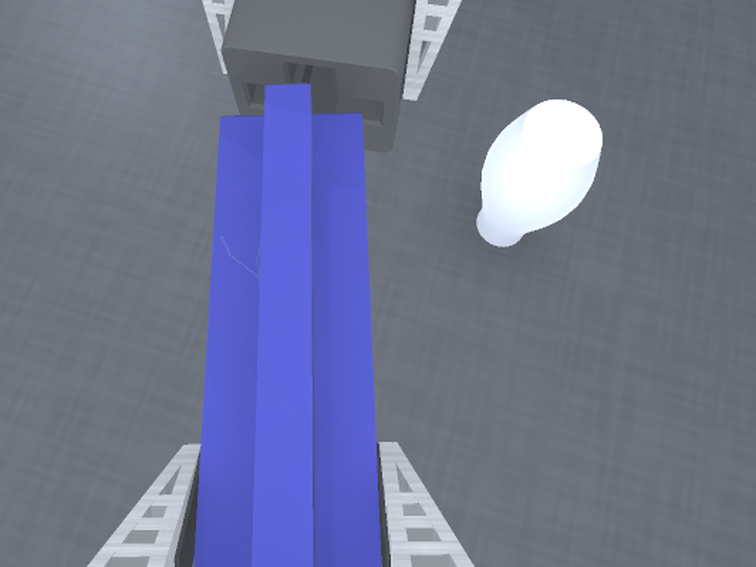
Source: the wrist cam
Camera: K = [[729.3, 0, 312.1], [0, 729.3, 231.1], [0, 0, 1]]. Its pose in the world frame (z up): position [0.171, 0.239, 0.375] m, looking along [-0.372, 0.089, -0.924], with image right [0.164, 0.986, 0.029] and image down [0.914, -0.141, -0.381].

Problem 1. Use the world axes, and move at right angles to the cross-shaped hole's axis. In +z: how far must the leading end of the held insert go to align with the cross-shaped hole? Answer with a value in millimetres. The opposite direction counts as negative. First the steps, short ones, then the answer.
Move right ≈ 4.1 mm, along [0.34, 0.93, -0.10]
Move away from the camera ≈ 6.1 mm, along [-0.08, -0.08, -0.99]
z: 4.1 × -0.1 + 6.1 × -0.99 = -6.4 mm
Final answer: -6.4

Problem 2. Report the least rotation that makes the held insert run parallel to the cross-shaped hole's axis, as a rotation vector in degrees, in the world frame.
[2, 6, -11]

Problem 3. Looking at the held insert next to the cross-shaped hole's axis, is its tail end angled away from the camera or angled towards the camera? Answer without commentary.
Towards

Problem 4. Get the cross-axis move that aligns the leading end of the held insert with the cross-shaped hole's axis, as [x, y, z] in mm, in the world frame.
[0.9, 3.4, -6.5]

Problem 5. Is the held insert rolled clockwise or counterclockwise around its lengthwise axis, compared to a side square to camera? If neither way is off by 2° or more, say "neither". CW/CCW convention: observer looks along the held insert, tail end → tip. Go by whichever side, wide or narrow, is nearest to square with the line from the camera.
Counterclockwise

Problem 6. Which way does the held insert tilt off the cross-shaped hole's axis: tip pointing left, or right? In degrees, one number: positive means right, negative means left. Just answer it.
-11

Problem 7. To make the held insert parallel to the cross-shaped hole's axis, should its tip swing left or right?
Right

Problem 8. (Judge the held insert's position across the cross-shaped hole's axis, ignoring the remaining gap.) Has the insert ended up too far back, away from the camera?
No

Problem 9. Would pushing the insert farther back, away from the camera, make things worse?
No
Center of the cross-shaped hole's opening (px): [313, 104]
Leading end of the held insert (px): [292, 123]
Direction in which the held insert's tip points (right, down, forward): [-0.01, -0.90, 0.43]
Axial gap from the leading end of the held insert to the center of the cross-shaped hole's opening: 9.7 mm
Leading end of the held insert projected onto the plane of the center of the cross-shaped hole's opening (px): [300, 89]
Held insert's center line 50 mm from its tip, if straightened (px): [247, 317]
